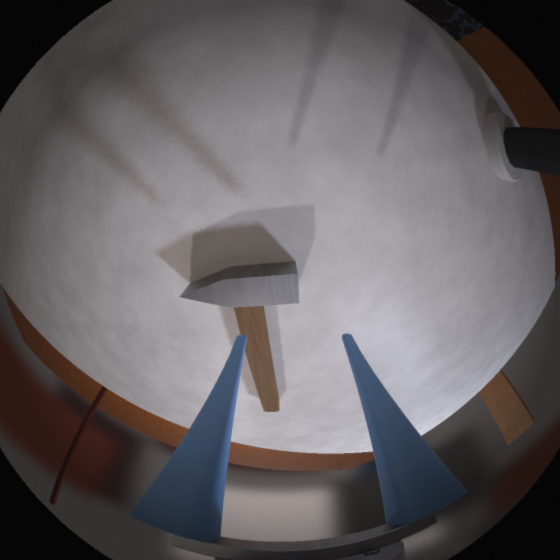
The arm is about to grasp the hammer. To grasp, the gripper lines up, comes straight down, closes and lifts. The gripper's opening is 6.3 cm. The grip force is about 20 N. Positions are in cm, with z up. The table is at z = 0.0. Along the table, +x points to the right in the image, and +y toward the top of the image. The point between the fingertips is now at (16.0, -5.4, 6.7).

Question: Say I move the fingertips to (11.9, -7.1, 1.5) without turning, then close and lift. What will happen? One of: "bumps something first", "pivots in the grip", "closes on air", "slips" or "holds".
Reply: holds

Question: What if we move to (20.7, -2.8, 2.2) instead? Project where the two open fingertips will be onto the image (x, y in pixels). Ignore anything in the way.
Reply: (312, 273) and (384, 273)

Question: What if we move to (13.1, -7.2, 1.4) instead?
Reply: (225, 312) and (293, 313)

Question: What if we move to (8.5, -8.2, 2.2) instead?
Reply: (181, 323) and (243, 326)
